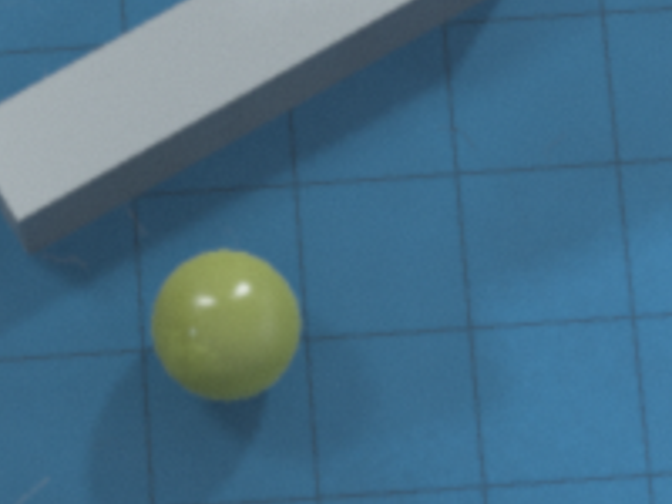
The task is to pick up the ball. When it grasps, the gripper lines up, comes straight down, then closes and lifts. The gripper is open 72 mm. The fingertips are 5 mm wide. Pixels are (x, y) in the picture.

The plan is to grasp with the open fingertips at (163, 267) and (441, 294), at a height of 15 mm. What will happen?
A finger catches its edge, and pushes it aside.
